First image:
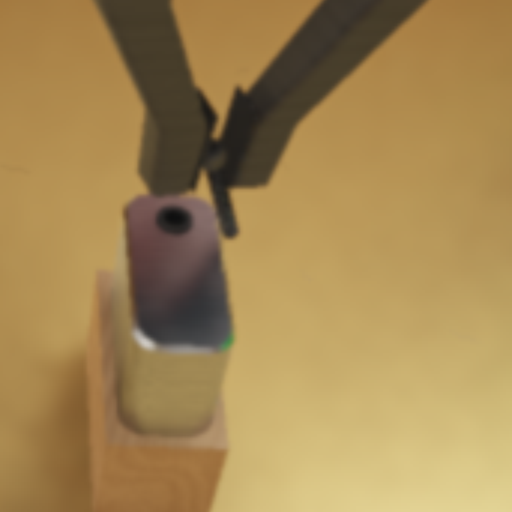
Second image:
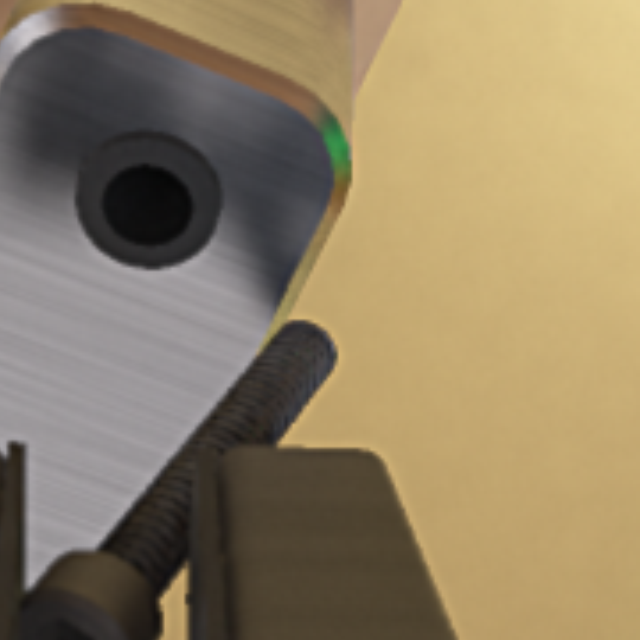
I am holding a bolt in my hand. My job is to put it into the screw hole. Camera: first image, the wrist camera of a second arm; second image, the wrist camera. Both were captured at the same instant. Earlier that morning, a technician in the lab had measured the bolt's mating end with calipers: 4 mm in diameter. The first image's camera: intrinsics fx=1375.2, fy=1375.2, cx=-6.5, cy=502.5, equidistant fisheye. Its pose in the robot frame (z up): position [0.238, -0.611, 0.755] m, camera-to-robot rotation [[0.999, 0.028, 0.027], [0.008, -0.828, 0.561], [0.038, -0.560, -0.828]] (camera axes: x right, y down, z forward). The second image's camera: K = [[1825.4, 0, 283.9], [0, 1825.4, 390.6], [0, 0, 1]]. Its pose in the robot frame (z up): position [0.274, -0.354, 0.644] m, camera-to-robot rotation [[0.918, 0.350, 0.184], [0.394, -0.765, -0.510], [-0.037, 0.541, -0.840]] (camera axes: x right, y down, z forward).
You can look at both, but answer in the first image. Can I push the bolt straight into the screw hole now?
Not yet. Swing the bolt's rear end 17 degrees to the right and 13 degrees away from the viewer, pivoting on its leading end. Move the bolt 12.2 mm to the left and 1.5 mm away from the viewer. Then push it straight in.
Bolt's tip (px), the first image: x=230, y=232
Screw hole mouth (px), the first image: x=174, y=217
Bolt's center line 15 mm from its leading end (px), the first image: x=219, y=189
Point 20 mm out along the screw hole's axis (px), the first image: x=187, y=147
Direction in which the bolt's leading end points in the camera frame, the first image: [0.29, 0.42, 0.86]
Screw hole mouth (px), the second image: x=147, y=206
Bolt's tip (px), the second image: x=307, y=348
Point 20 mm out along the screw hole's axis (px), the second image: x=103, y=405
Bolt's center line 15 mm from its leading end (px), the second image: x=195, y=489
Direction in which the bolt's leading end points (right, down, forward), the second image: [0.39, -0.49, 0.78]
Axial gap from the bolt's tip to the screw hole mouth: 0.8 mm
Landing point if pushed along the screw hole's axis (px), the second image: x=307, y=341
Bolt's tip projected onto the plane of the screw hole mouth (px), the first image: x=229, y=234
